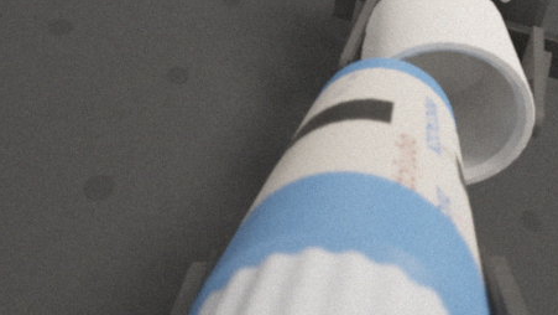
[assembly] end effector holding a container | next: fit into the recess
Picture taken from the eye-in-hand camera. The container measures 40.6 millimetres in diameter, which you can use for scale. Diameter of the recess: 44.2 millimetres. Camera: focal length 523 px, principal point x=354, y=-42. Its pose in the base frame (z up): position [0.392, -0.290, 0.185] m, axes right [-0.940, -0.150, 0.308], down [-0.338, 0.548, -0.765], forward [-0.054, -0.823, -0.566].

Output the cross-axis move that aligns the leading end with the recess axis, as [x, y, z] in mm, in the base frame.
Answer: [-17.1, -1.1, 4.7]
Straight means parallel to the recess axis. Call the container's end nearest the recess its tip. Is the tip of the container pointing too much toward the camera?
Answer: No
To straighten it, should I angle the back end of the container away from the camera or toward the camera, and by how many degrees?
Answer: Away from the camera, 17.8 degrees
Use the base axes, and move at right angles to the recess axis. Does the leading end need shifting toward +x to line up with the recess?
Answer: No
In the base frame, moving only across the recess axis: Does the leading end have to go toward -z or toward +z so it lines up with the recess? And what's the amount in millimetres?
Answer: 4.7 mm +z
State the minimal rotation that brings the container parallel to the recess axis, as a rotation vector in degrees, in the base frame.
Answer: [-16, -2, 9]
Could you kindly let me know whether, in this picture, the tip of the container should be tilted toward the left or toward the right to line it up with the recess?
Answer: The tip should be tilted toward the left.
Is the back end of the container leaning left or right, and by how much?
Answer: Left, 1.7°
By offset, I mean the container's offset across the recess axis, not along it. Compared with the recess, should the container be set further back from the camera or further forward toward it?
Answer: Further back
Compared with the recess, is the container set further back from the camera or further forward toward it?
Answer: Further forward
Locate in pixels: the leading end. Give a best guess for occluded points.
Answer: x=383, y=125
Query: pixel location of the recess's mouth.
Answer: x=443, y=118
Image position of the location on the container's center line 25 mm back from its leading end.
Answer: x=376, y=164
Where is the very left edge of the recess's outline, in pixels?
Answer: x=369, y=119
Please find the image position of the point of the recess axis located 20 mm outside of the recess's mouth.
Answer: x=449, y=167
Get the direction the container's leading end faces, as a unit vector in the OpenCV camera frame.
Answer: [0.13, -0.06, 0.99]
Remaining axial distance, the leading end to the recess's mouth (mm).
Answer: 5.8 mm
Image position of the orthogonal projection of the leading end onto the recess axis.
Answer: x=445, y=131
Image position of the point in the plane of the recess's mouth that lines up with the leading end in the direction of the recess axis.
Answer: x=383, y=112
